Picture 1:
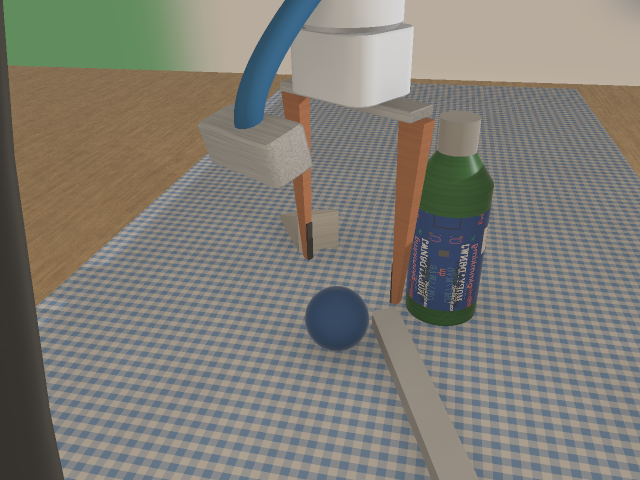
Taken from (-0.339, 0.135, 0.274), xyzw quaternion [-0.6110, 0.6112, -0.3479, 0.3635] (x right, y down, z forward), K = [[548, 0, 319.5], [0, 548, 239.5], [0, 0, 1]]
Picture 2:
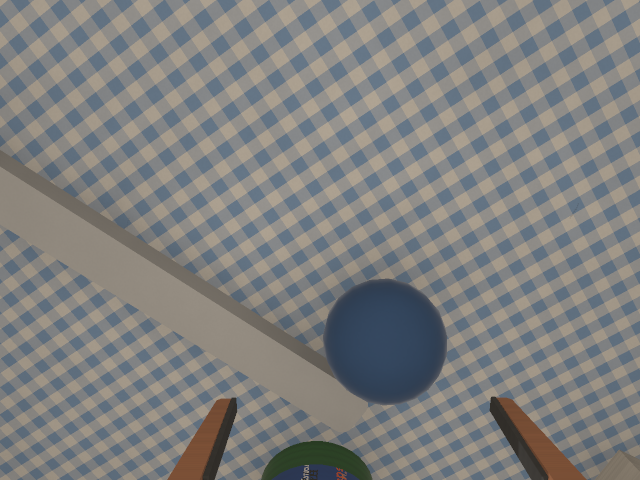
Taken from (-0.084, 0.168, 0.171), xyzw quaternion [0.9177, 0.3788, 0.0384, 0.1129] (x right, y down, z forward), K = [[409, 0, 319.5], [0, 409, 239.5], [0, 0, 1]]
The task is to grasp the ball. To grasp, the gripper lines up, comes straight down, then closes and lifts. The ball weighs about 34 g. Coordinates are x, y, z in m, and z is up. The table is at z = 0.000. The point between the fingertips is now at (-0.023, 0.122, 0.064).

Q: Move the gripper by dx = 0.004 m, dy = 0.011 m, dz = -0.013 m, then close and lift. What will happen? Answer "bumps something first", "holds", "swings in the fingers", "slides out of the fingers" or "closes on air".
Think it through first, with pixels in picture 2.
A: Open fingertips: (276, 365) and (507, 364)
Their height above the table: 0.051 m
Way in: clear.
Between the pads: nothing. They close 0.003 m short of it.
Answer: closes on air
